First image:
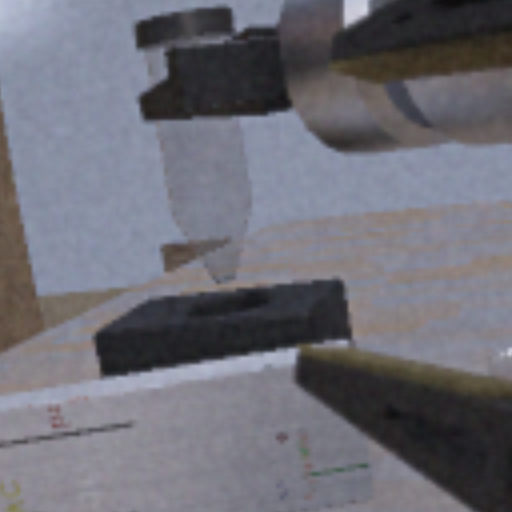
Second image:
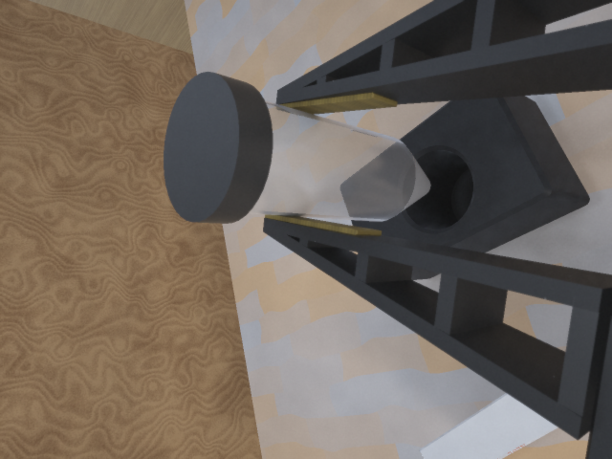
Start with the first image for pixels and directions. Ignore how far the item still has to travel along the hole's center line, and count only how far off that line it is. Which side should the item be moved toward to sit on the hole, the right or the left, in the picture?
left
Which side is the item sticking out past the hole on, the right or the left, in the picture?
right
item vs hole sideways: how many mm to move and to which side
1 mm, left
